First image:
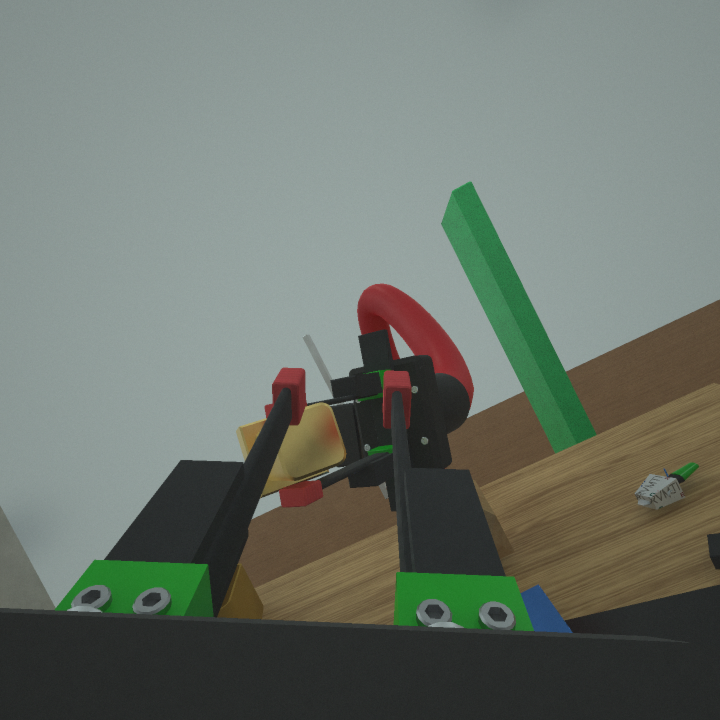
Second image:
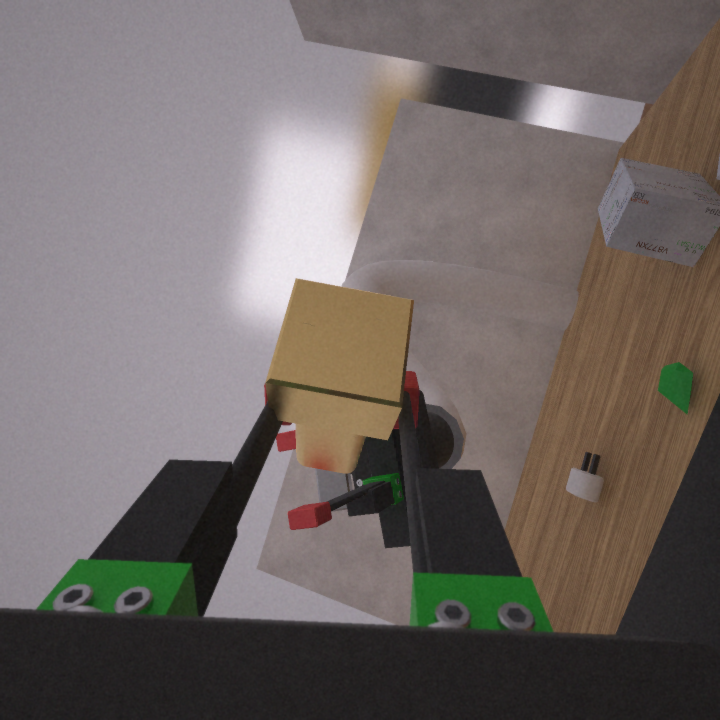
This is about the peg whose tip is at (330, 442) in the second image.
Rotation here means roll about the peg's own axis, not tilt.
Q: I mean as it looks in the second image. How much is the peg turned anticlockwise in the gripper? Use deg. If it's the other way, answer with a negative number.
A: -6
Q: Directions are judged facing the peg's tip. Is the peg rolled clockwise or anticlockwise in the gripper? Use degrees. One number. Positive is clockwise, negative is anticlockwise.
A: -6
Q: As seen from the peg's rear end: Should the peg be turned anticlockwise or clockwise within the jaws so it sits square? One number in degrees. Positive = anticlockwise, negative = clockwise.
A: 6
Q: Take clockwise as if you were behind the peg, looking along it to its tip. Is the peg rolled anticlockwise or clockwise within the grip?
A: Clockwise
